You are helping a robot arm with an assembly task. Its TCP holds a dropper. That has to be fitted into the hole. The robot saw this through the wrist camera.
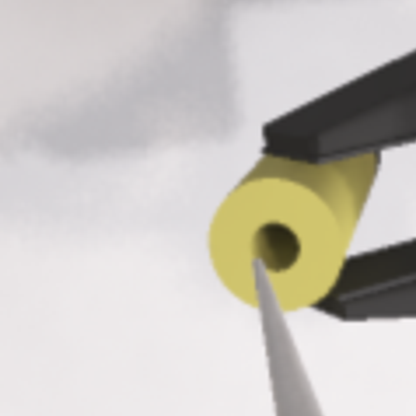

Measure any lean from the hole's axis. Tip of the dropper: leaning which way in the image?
Left
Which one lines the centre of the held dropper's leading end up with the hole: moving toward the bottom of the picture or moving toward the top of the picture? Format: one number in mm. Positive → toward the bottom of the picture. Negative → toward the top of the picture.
2
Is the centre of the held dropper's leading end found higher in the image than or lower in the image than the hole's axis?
Higher
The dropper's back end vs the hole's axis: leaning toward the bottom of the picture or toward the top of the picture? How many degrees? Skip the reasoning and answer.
9 degrees down
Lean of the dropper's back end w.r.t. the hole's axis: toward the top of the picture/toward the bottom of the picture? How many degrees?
9 degrees down
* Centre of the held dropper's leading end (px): (257, 262)
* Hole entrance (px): (275, 247)
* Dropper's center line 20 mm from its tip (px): (278, 340)
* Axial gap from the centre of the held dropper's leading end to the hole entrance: 15 mm
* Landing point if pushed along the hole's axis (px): (276, 232)
